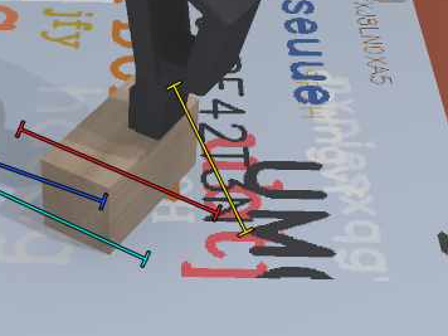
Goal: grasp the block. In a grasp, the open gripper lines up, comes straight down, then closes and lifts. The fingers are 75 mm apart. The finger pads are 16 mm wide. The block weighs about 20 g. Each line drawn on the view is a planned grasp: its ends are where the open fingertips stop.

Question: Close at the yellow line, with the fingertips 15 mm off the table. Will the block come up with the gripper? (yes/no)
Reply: no
